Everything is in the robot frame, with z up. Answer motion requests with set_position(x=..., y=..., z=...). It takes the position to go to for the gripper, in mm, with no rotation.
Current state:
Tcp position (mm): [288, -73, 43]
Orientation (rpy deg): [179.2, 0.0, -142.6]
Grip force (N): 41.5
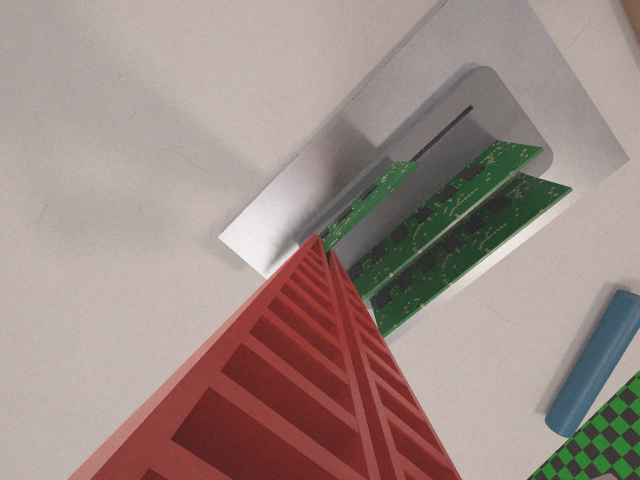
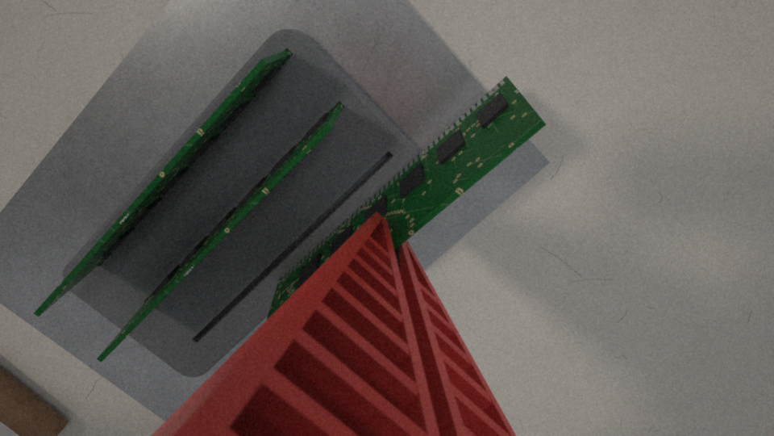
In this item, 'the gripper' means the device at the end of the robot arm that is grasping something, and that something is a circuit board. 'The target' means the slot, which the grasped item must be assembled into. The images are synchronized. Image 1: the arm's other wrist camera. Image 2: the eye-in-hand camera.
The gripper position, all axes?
[288, -73, 43]
